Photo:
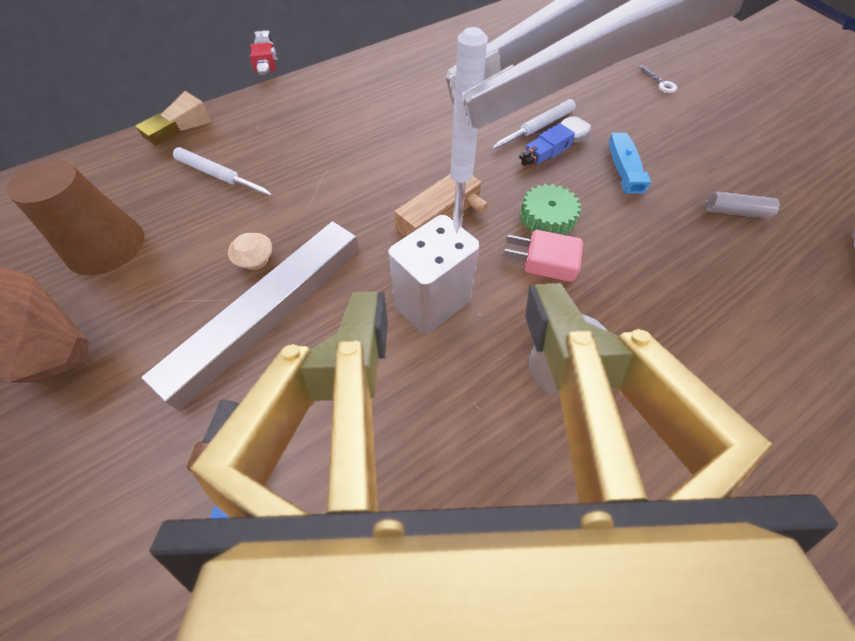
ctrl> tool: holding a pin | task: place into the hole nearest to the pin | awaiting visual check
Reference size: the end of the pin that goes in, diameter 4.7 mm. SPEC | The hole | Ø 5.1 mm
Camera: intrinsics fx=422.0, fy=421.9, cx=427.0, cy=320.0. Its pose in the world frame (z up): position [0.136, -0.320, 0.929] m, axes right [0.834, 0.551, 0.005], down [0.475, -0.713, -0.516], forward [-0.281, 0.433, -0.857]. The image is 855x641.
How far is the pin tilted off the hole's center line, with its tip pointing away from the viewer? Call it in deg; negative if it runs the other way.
-1

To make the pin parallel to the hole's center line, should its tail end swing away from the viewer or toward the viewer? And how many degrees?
Toward, 1°

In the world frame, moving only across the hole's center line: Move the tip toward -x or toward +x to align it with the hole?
+x

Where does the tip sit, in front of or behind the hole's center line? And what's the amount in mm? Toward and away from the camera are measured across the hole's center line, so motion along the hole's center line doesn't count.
Behind, 3 mm

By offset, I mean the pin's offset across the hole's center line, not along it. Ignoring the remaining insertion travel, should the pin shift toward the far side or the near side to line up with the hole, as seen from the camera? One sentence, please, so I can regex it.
It should shift toward the near side.

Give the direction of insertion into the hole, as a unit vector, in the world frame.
[0.00, 0.00, -1.00]

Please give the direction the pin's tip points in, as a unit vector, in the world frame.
[0.01, -0.01, -1.00]
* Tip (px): (456,233)
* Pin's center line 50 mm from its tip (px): (463,150)
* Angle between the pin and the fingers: 74°
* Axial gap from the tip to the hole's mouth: 6 mm
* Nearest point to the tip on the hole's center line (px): (460,237)
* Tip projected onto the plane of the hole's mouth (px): (456,241)
